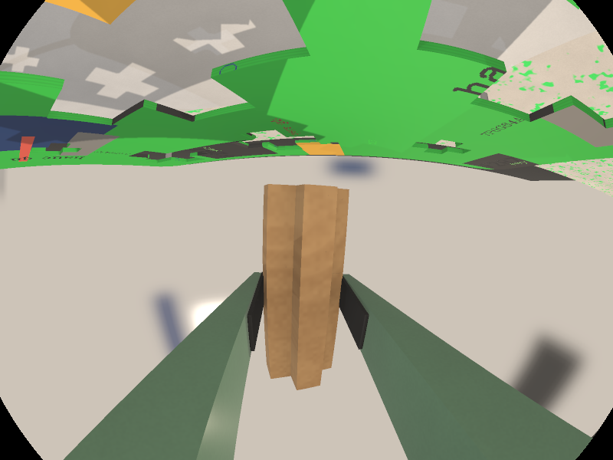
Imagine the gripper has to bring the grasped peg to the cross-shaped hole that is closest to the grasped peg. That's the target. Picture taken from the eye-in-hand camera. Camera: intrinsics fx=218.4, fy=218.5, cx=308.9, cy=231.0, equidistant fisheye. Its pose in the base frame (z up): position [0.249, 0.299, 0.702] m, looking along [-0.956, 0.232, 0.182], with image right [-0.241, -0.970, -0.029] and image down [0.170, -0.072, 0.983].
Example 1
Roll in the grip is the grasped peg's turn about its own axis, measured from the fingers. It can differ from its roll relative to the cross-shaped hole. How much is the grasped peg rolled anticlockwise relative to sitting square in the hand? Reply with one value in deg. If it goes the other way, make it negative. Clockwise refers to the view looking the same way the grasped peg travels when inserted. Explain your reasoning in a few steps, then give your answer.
Across its tip, its midline runs from (266, 184) to (342, 189)
Square in the fingers, that would run from (265, 185) to (345, 189)
So it's rolled about 14° clockwise
Answer: -14
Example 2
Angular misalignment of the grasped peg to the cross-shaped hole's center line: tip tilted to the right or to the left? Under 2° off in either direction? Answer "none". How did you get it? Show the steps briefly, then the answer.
Tip at (306, 186)
50 mm back along its center line: (301, 298)
If it were straight, that would be at (303, 297)
The difference has a component of 2.4 px to the left
At about 2.16 px/mm, that's 2.4 / 2.16 = 1.1 mm
Its rear end leans asin(1.1 / 50) = 1° that way, so its tip points to the right
Answer: none
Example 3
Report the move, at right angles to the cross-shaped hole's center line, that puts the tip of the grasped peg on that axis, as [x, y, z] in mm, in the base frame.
[2.6, 13.3, 0.0]
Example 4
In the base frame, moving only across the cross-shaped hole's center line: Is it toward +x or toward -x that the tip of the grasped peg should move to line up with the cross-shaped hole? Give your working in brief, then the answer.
Move to the right ≈ -13.4 mm, along [-0.32, -0.95, 0.00]
Move further from the camera ≈ 1.9 mm, along [-0.95, 0.32, 0.00]
x: -13.4 × -0.32 + 1.9 × -0.95 = 2.5 mm
Answer: +x
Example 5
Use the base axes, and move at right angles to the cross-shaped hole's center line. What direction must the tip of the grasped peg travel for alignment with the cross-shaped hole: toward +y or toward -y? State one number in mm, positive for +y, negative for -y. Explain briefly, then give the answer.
Move to the right ≈ -13.4 mm, along [-0.32, -0.95, 0.00]
Move further from the camera ≈ 1.9 mm, along [-0.95, 0.32, 0.00]
y: -13.4 × -0.95 + 1.9 × 0.32 = 13.3 mm
Answer: 13.3
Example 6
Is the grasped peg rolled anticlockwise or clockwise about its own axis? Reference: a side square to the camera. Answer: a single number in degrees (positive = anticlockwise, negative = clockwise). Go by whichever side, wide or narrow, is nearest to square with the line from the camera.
-18
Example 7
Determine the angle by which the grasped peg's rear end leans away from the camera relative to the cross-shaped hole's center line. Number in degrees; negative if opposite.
-1
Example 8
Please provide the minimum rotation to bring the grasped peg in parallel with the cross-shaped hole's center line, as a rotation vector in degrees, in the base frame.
[1, -2, 0]
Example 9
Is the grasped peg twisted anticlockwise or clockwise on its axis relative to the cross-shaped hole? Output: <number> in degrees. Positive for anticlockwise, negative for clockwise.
-33
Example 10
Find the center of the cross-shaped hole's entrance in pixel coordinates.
(275, 142)
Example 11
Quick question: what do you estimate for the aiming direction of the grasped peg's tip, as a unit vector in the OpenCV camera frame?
[0.05, -0.99, -0.15]
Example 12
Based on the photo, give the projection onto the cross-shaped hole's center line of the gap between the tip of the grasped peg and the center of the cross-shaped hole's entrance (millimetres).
19.0 mm
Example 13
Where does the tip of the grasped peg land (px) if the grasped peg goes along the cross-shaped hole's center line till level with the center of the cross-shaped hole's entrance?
(307, 142)
